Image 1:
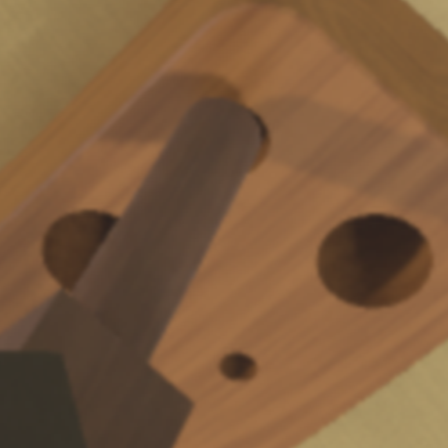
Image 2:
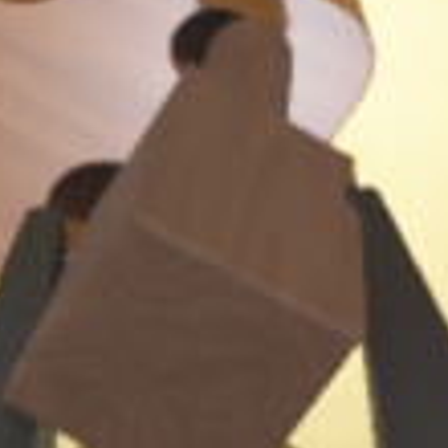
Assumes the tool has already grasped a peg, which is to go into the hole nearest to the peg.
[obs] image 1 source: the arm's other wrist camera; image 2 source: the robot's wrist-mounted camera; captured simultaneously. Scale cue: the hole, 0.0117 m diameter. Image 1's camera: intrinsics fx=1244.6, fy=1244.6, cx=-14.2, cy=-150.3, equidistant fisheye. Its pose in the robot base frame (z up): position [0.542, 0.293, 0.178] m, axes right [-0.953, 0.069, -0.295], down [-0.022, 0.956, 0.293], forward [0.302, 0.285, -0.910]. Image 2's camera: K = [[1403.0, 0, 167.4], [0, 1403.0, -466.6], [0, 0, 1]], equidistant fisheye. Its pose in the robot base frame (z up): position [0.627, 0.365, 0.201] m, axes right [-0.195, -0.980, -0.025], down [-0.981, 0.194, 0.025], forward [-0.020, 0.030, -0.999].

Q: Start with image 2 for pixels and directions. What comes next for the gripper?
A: Tilt the peg's rear end 4 degrees to the right and 9 degrees further from the camera, pivoting on its tip. Shift the peg 4.5 mm to the left. Then push it straight in.
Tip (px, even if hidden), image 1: [224, 126]
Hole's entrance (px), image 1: [226, 140]
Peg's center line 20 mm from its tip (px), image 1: [174, 216]
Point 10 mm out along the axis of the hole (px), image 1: [216, 180]
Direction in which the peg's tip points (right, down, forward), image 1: [0.44, -0.34, 0.83]
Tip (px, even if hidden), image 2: [251, 57]
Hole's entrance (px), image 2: [214, 49]
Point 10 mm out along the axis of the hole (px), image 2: [215, 80]
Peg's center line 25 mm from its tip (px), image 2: [238, 113]
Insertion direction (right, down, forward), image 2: [0.03, -0.03, 1.00]
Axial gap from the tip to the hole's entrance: 4.3 mm
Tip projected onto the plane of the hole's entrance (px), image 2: [250, 44]
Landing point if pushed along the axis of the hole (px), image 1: [228, 111]
